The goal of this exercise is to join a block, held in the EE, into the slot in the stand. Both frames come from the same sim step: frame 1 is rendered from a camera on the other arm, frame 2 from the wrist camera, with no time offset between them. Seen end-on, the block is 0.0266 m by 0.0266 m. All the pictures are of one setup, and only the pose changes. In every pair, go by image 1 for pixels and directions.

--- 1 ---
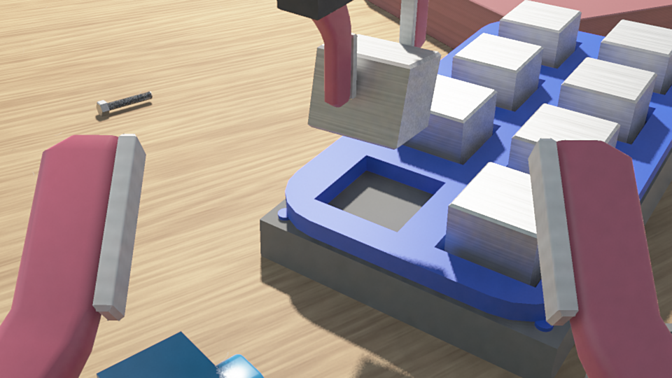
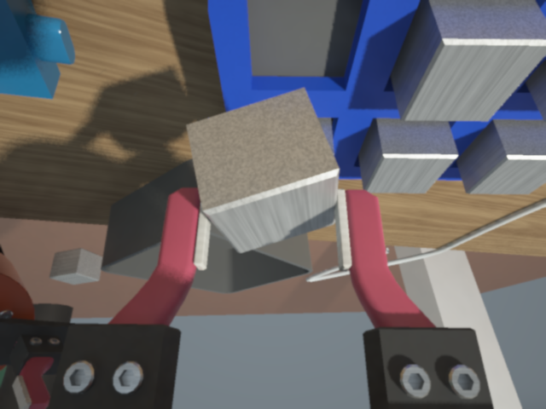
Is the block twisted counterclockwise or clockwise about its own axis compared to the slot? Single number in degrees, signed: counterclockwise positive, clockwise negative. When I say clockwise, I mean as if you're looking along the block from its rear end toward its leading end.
9

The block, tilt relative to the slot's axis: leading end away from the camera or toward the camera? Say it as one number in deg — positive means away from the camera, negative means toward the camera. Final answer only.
-13

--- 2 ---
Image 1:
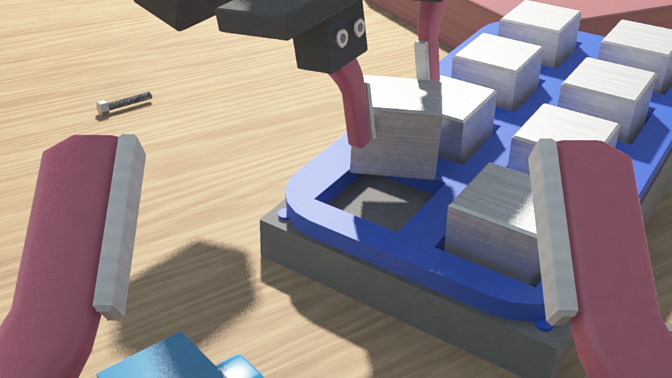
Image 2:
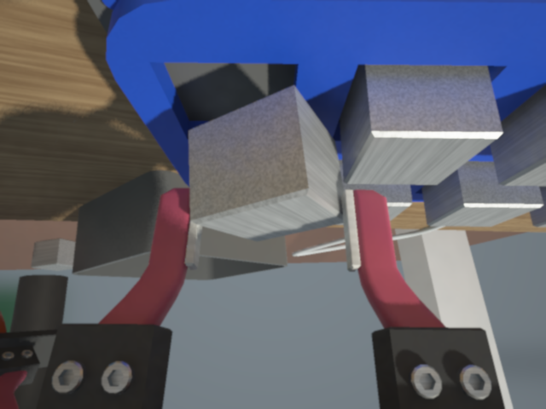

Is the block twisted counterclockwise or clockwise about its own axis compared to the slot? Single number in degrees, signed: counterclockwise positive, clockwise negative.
28

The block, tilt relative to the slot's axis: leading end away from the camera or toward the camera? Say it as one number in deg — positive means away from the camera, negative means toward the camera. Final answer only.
-5
